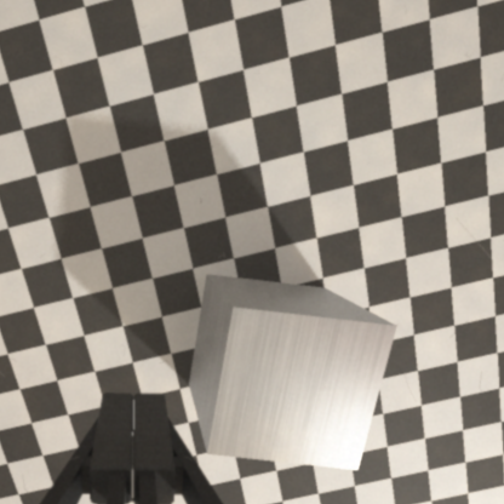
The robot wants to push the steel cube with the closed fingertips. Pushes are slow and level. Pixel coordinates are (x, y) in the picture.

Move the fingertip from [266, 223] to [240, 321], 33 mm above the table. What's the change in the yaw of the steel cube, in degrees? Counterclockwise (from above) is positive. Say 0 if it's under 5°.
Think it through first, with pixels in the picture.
In the picture, it goes mostly down.
The center of mass is at [273, 360]. Projected to the push's height, it's at [280, 369].
The push's line passes left of the center of mass.
Pushing down, left of the center of mass, turns it counterclockwise.
Answer: 14
